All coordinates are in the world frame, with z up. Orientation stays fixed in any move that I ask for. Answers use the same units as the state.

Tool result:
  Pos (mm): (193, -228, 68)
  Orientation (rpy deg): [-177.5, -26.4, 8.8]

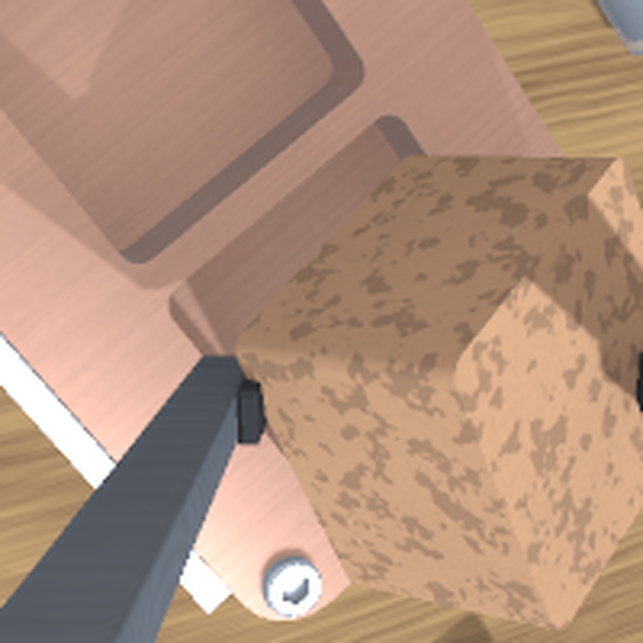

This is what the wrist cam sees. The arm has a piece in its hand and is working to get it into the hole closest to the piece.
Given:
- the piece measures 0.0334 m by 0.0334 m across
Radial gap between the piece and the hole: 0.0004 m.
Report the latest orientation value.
[-177.5, -26.4, 8.8]
